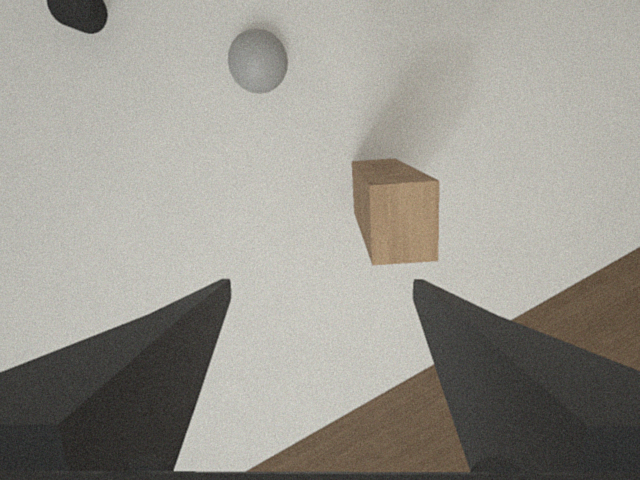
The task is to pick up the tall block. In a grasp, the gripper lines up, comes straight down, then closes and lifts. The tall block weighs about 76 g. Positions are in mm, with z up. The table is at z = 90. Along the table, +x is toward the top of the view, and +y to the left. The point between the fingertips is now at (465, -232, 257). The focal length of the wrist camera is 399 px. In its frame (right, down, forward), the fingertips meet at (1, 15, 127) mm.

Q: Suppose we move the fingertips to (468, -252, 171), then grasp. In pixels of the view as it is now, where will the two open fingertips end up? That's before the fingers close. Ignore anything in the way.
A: (305, 216) and (416, 216)

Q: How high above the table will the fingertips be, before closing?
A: 81 mm

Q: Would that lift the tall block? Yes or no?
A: No

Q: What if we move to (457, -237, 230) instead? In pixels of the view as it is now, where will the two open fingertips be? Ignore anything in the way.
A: (260, 276) and (409, 276)

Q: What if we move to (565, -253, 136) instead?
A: (308, 26) and (415, 26)

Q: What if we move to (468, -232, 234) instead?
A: (244, 255) and (399, 255)

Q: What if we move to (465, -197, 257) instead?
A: (123, 287) and (304, 288)
